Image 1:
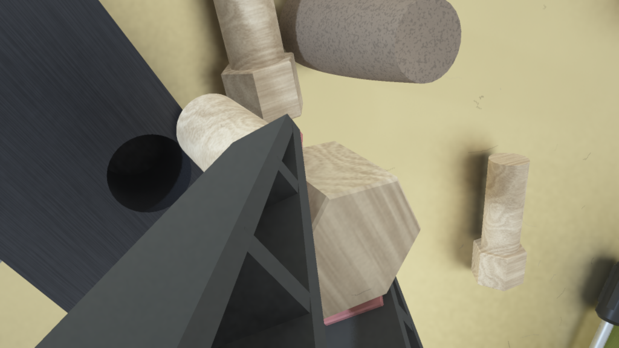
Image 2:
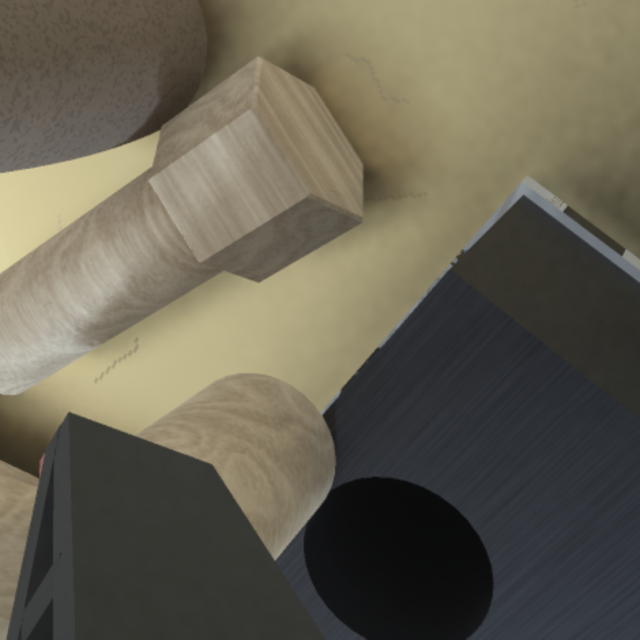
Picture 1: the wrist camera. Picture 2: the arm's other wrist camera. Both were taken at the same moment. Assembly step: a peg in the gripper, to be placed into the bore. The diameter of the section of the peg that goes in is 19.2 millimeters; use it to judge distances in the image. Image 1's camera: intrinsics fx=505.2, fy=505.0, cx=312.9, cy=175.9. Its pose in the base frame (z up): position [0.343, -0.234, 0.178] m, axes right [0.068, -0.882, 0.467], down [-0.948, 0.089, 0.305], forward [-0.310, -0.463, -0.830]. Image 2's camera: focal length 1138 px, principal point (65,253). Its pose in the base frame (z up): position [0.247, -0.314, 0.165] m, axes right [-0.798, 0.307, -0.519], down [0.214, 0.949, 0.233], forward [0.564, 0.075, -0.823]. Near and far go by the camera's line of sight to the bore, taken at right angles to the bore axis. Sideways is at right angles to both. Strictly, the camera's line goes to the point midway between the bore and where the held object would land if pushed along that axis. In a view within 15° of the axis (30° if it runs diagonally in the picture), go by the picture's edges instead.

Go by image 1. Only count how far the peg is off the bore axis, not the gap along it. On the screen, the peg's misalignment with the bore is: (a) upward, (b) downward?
(a) upward
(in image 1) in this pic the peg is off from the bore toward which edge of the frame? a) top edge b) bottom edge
a
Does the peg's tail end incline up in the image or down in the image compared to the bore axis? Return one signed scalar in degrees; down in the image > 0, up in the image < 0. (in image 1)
+4.9
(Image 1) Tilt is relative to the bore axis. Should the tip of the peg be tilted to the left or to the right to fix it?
The tip should be tilted to the right.
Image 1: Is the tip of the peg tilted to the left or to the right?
The tip is tilted to the left.
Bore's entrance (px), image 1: (150,174)
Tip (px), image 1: (211,128)
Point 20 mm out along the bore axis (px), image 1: (167,200)
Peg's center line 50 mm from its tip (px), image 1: (304,204)
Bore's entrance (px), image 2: (394,565)
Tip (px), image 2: (256,451)
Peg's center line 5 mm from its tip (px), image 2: (241,464)
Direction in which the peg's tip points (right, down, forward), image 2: [0.47, -0.15, 0.87]
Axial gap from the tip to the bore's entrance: 1 mm
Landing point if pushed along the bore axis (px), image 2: (259,447)
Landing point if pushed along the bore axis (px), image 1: (209,127)
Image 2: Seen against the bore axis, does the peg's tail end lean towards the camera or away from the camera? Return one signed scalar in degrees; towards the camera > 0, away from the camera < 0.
+6.1
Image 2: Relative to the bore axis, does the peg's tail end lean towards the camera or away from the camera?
Towards
